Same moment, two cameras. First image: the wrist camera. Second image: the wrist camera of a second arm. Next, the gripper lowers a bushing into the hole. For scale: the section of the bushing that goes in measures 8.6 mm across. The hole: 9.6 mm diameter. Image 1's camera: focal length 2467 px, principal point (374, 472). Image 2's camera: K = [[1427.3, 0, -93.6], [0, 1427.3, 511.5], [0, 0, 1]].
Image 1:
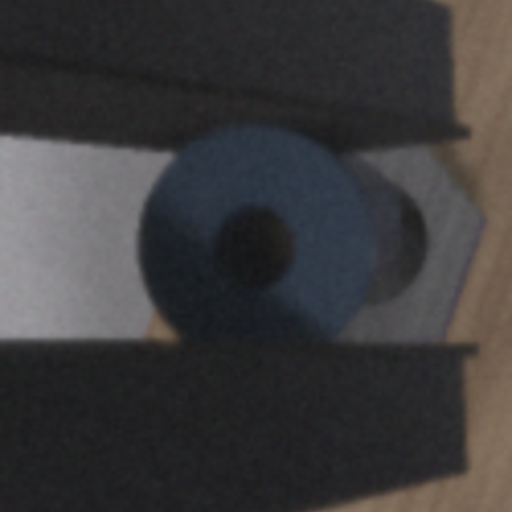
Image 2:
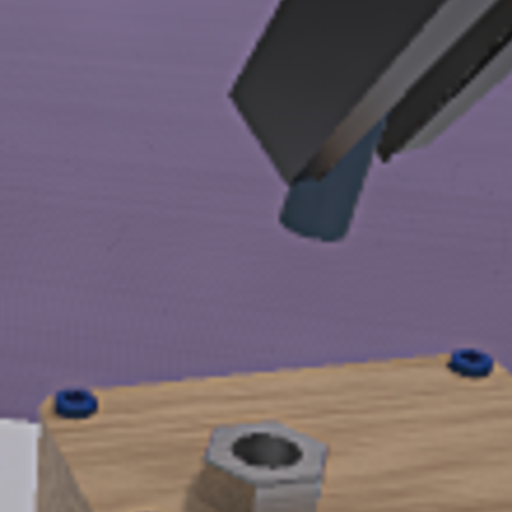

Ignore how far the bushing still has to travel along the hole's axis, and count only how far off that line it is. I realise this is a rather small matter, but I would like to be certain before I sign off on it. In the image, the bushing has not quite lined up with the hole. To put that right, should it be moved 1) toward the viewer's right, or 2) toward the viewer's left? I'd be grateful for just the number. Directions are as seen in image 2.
2
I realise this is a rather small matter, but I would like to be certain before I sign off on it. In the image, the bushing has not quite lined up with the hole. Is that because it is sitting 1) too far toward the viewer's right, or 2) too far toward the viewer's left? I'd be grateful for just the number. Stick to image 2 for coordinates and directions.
1
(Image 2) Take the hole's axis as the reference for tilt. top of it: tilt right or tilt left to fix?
left
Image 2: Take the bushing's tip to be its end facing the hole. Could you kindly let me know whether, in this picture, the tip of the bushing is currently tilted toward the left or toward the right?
The tip is tilted toward the left.
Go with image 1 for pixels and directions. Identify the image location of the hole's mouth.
(361, 240)
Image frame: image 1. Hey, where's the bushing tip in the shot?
(329, 225)
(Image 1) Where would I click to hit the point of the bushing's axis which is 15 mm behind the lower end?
(288, 237)
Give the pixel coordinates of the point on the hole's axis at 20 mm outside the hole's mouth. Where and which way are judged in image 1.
(352, 219)
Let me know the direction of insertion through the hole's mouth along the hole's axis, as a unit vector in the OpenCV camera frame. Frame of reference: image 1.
[0.02, -0.03, 1.00]
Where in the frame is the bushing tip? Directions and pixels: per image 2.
(312, 226)
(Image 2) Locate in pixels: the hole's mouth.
(266, 450)
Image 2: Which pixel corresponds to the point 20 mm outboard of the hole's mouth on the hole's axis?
(285, 318)
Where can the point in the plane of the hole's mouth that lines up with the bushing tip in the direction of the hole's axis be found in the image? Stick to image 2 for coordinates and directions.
(278, 451)
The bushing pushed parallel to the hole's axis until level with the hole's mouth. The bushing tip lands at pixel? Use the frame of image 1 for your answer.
(347, 259)
